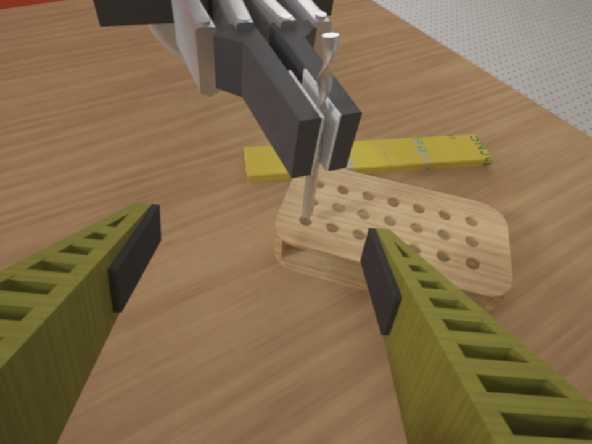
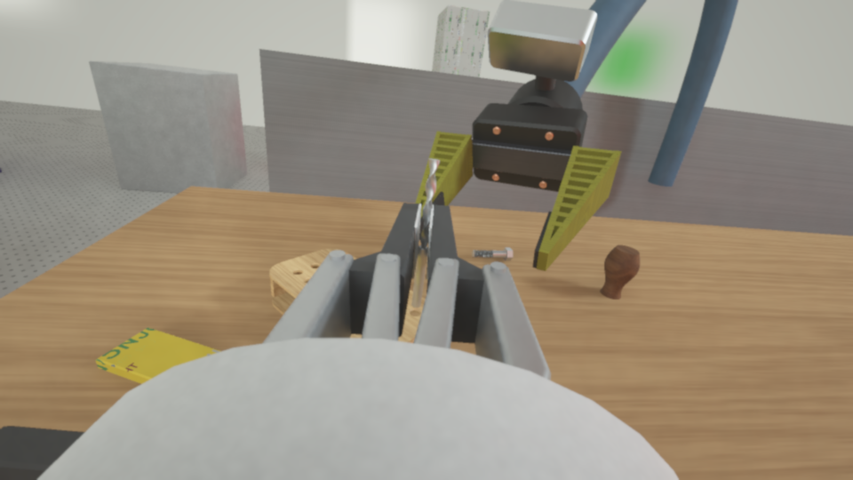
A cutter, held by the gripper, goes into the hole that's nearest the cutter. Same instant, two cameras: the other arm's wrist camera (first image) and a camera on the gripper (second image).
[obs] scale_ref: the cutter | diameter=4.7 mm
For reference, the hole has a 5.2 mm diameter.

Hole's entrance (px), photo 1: (306, 220)
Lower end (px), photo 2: (416, 305)
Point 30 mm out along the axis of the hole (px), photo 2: (421, 259)
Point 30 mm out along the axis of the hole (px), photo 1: (313, 166)
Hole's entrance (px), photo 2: (414, 312)
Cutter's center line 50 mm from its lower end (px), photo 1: (320, 108)
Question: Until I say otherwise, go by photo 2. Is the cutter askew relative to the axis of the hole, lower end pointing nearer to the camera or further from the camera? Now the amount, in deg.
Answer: 0.0 deg
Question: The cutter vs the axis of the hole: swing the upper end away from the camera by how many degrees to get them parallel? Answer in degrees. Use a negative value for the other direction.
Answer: 0.0
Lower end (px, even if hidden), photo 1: (306, 214)
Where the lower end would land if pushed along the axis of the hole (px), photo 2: (415, 312)
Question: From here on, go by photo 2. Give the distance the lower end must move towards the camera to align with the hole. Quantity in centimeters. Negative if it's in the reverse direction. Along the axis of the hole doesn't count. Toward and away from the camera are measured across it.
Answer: 0.0
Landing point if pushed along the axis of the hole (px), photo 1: (306, 220)
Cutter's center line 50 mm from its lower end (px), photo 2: (427, 210)
